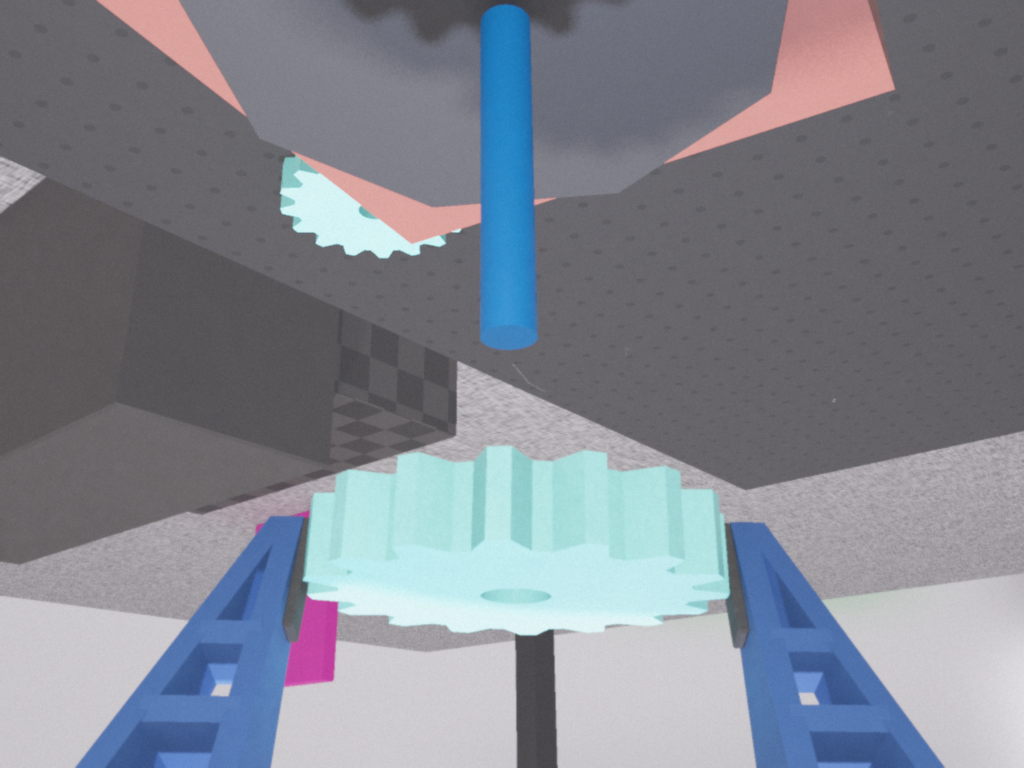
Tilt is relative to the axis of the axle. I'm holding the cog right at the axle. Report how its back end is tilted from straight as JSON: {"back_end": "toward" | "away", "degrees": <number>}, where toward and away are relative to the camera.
{"back_end": "toward", "degrees": 2}
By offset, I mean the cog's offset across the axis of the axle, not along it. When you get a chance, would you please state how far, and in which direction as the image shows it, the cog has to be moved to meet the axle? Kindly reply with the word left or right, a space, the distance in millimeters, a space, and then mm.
left 1 mm
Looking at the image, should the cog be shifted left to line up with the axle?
Yes
